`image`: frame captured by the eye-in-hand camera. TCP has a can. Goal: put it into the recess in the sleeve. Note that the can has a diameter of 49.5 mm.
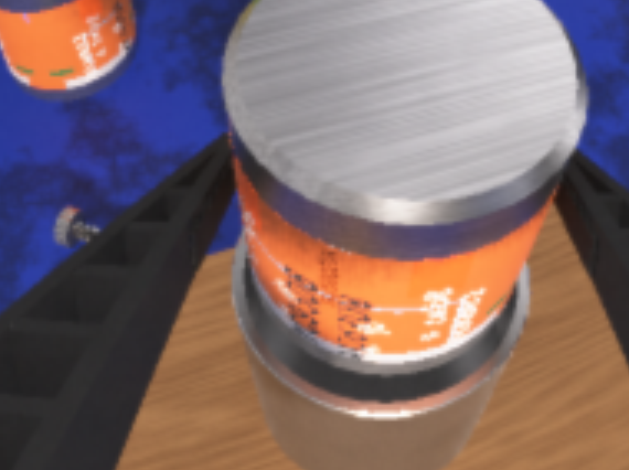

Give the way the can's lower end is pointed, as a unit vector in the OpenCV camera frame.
[-0.10, 0.57, 0.81]
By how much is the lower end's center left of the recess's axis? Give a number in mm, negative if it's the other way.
0
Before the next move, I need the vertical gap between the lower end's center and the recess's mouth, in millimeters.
4
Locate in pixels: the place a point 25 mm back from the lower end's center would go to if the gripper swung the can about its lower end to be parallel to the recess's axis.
(390,178)
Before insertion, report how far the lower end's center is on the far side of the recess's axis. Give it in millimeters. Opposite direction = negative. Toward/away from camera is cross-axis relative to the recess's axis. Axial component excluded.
2
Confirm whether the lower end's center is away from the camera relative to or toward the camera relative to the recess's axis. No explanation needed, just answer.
away
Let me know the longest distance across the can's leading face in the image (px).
240
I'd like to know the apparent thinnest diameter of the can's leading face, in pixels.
210
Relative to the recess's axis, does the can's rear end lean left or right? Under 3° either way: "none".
none
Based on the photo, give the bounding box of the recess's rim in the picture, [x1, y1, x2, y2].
[244, 160, 518, 403]
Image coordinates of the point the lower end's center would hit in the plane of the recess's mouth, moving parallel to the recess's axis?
(381,264)
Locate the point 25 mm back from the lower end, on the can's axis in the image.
(392,181)
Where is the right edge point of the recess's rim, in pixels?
(518,284)
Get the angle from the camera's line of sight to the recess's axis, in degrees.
28
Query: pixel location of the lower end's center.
(382,254)
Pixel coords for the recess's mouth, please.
(382,272)
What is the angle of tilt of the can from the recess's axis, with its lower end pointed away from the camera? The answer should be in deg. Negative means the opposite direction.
1
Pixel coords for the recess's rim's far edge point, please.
(393,161)
